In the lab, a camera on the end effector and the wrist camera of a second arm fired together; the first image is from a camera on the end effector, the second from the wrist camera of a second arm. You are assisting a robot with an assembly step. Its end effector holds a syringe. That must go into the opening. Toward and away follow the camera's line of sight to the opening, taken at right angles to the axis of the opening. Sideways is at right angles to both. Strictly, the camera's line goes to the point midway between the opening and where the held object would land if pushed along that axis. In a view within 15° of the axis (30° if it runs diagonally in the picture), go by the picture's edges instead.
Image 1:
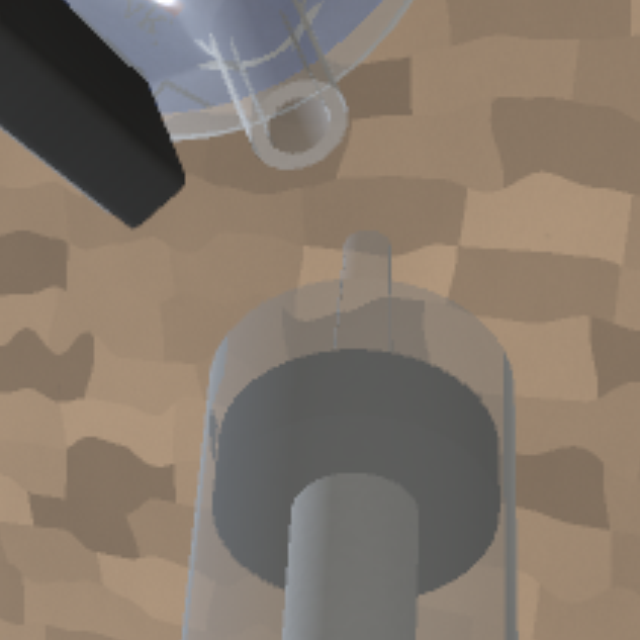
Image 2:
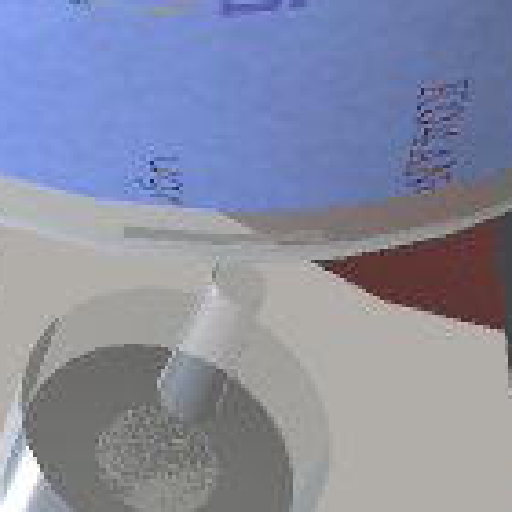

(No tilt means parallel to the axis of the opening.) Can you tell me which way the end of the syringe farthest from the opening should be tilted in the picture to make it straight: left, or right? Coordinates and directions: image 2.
Right
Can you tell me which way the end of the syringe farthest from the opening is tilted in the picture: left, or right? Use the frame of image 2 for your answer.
Left
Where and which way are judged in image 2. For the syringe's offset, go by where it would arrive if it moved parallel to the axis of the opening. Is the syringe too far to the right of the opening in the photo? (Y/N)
Y
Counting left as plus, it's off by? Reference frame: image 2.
-1.2 mm
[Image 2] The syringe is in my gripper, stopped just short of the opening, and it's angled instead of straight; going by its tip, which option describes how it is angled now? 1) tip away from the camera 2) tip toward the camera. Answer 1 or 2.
1
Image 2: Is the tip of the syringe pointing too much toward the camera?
No
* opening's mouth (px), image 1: (298, 125)
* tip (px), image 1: (367, 248)
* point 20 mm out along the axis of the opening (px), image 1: (366, 282)
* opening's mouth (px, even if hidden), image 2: (224, 146)
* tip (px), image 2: (239, 281)
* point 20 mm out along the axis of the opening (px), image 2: (220, 300)
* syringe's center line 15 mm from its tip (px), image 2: (181, 409)
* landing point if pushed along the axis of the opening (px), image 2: (244, 147)
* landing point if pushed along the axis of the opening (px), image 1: (309, 115)
